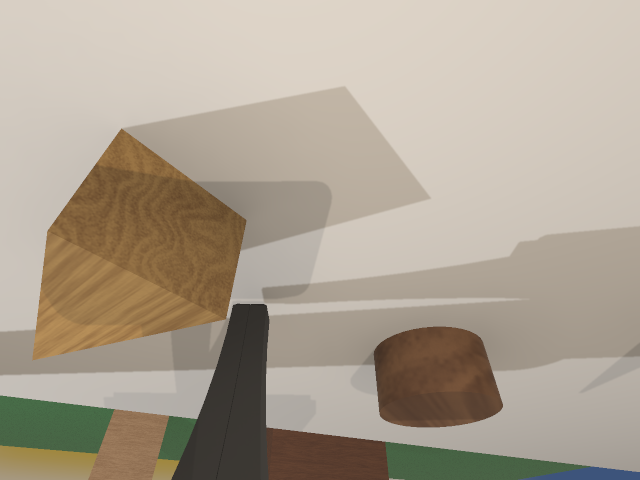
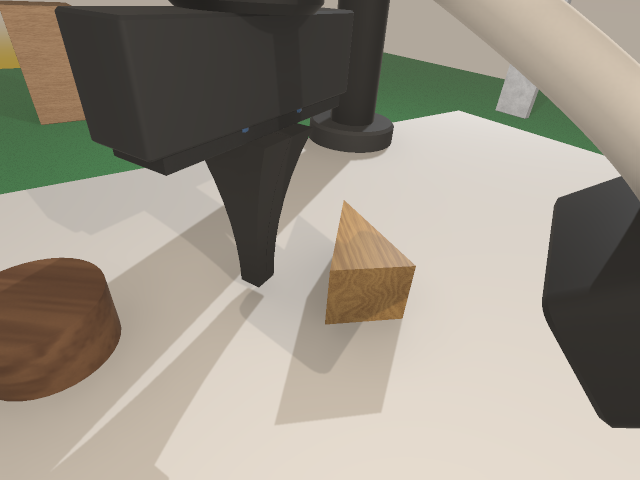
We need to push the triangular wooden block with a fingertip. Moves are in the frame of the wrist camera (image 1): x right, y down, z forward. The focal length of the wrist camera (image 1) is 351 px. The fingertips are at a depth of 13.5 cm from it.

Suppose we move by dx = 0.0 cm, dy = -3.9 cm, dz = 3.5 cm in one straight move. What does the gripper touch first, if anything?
The table

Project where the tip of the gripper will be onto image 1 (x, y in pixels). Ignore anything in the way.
[267, 215]
